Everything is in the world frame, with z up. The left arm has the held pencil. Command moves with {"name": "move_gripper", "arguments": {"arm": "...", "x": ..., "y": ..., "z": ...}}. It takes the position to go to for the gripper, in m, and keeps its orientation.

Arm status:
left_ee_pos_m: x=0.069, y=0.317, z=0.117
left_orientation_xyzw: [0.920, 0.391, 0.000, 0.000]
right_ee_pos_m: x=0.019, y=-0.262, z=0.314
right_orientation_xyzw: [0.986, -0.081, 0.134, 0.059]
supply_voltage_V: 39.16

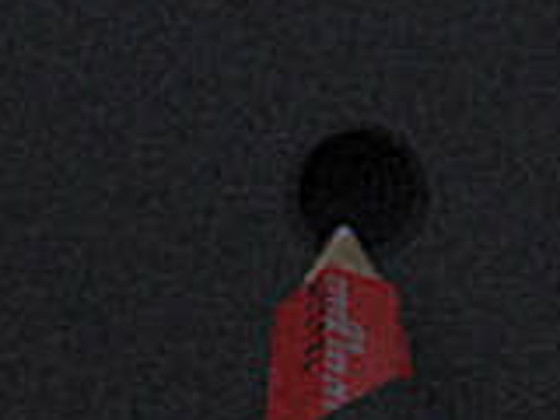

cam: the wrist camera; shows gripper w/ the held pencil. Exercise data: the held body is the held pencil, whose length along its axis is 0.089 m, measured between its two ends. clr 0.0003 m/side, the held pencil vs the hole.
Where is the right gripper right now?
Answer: x=0.019, y=-0.262, z=0.314
